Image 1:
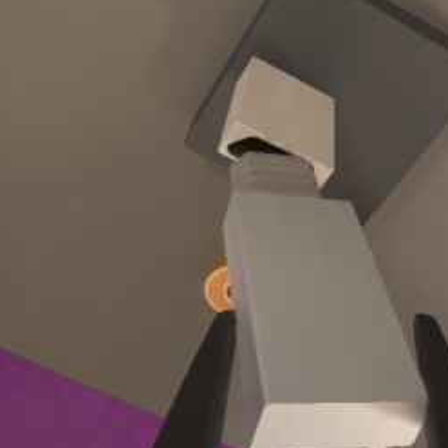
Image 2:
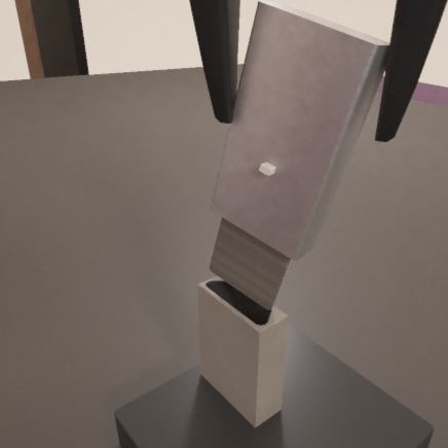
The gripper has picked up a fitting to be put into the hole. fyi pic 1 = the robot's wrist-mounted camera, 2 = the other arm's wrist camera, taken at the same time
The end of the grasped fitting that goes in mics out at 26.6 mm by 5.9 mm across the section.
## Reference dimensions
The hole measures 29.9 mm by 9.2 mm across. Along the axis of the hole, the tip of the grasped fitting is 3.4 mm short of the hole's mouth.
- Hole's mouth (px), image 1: [275, 161]
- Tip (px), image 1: [274, 162]
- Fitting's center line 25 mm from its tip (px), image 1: [288, 217]
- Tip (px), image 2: [243, 286]
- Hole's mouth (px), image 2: [241, 298]
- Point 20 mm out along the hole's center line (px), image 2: [242, 247]
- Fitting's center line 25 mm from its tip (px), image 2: [262, 225]
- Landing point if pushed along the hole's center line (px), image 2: [243, 295]
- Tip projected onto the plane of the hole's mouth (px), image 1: [275, 155]

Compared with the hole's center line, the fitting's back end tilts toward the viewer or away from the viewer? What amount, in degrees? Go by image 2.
4.8 degrees toward

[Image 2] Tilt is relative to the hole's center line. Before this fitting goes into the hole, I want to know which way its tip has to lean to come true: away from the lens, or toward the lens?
Toward the lens

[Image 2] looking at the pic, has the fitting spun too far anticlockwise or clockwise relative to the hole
anticlockwise

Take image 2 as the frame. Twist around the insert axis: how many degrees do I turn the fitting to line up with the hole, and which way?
15.0°, clockwise

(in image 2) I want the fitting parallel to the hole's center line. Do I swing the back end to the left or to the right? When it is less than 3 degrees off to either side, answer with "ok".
Left

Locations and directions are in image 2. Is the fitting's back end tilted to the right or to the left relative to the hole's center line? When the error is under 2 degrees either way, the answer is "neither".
Right

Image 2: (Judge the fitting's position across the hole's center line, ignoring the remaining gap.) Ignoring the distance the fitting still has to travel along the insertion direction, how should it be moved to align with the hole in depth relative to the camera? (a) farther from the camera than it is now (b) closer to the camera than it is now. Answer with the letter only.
b

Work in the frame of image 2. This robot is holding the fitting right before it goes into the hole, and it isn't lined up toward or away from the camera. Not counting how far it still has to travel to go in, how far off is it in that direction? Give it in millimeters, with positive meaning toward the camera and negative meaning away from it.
-2 mm
